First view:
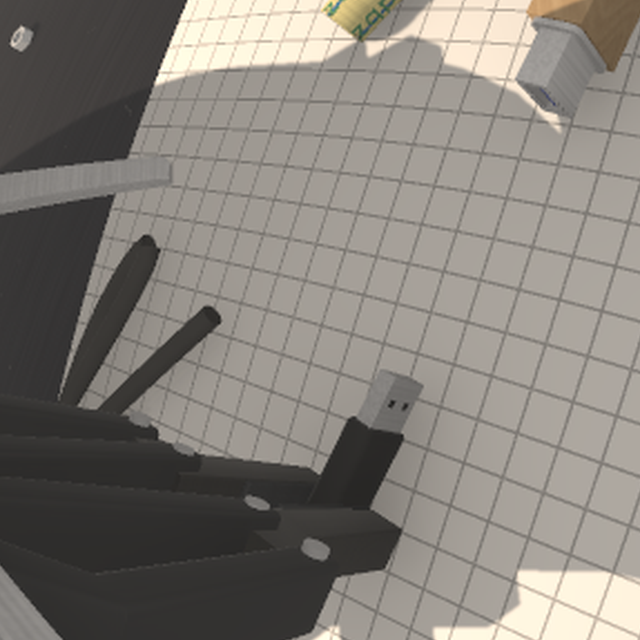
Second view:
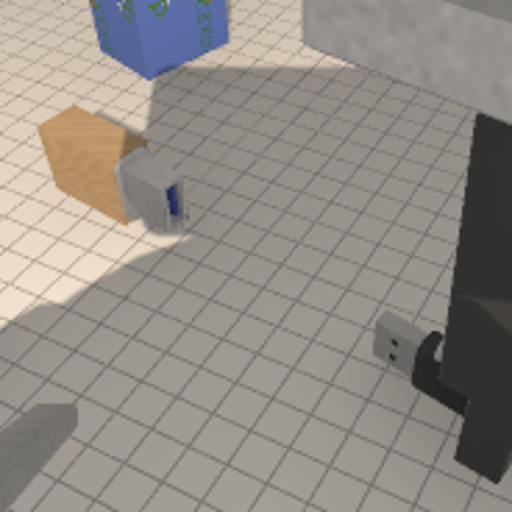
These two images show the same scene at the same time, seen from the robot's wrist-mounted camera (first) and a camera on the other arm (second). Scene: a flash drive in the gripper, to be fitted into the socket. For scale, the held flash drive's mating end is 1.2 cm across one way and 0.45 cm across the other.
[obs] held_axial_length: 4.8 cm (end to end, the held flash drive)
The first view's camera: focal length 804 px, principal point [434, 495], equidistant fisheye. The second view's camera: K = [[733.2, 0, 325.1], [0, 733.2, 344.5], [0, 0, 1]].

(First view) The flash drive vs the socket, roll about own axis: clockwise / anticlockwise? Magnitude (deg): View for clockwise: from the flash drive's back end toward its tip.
0°

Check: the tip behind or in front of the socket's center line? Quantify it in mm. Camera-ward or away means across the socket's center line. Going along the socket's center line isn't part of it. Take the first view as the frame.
behind, 4.1 mm
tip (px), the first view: [403, 377]
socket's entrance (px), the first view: [543, 99]
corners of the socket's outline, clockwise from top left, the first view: [522, 83], [542, 88], [564, 114], [545, 109]
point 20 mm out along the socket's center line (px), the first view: [504, 181]
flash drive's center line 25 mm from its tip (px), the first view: [352, 478]
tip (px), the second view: [378, 332]
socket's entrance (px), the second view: [175, 204]
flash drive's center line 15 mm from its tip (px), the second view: [433, 364]
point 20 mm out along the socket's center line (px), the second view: [233, 234]
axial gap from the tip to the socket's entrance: 66.4 mm
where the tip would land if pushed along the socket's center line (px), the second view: [166, 219]
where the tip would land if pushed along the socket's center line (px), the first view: [532, 99]

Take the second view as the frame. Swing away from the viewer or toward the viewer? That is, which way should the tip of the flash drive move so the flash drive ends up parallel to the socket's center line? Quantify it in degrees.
toward, 2°
